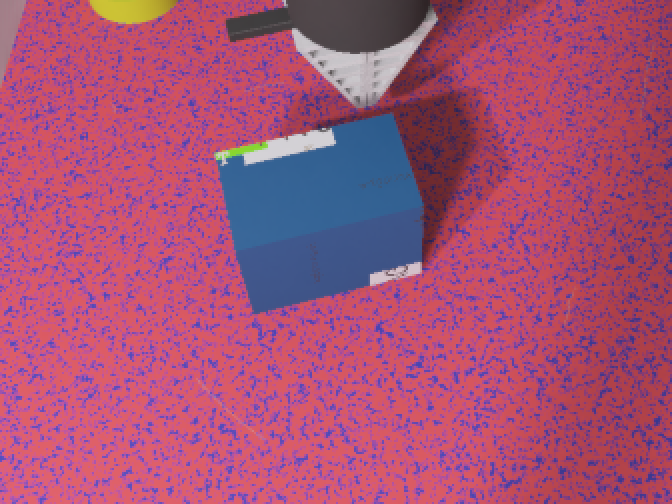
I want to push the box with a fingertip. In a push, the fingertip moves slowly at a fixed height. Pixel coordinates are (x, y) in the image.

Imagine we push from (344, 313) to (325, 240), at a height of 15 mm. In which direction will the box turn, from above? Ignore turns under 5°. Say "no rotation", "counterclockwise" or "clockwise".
no rotation
